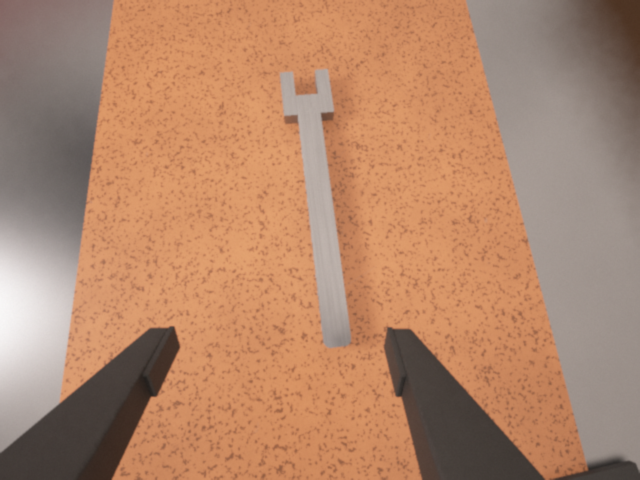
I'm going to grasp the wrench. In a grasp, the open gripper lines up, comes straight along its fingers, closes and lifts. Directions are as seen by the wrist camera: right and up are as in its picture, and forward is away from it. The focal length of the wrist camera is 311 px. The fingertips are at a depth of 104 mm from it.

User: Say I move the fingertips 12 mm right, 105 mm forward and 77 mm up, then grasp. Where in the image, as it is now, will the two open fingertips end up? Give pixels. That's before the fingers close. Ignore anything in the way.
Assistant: (267, 172) and (370, 173)

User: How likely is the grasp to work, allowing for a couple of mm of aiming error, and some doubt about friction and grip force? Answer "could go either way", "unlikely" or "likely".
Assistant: likely
